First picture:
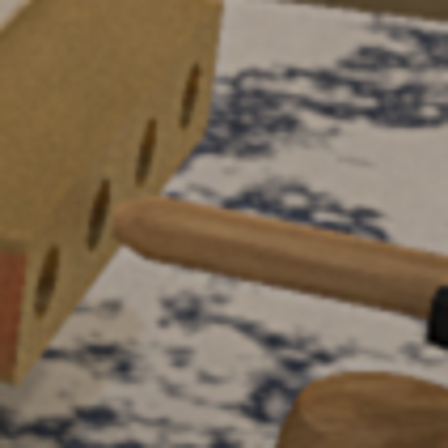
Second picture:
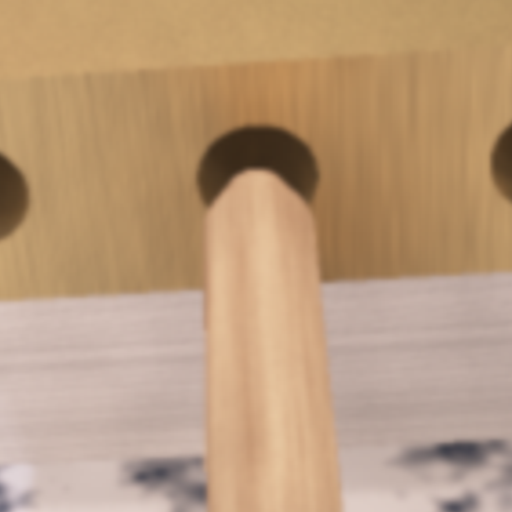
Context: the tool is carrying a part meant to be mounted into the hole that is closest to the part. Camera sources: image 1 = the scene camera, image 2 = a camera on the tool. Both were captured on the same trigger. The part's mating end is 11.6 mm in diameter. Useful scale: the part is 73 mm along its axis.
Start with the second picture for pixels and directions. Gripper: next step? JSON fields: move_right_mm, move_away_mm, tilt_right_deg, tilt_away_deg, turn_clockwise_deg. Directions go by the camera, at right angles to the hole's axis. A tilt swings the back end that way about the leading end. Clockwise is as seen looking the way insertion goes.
{"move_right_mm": 0.2, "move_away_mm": -0.1, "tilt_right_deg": 0, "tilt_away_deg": 0, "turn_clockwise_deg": 0}
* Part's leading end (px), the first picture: (116, 220)
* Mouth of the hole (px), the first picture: (98, 215)
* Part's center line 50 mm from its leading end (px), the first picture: (390, 277)
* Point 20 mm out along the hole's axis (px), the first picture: (206, 238)
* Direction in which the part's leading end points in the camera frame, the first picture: [-0.93, -0.24, 0.26]
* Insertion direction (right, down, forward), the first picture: [-0.93, -0.24, 0.26]
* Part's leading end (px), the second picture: (256, 195)
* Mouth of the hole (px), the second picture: (257, 178)
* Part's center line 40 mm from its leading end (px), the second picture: (270, 435)
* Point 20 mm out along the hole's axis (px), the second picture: (263, 284)
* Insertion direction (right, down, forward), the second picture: [0.02, -0.61, 0.79]
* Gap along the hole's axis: 3 mm
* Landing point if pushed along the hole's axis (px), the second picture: (255, 178)
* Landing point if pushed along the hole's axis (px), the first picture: (98, 216)
